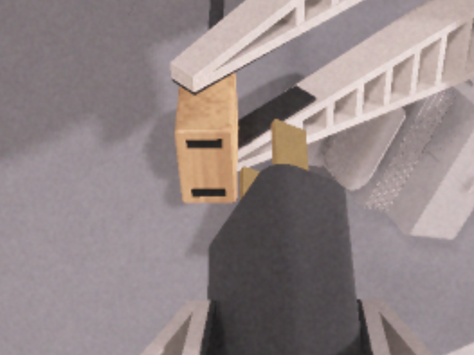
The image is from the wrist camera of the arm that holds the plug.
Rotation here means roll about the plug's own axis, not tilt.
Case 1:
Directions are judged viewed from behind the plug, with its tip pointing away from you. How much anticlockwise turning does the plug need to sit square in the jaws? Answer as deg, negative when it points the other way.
28

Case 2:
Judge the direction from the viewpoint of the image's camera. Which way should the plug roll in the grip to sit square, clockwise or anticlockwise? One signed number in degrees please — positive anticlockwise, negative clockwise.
28

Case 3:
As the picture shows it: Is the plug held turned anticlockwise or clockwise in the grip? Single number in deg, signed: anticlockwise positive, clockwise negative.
-28

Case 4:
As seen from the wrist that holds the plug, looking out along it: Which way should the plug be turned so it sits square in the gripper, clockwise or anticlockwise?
anticlockwise
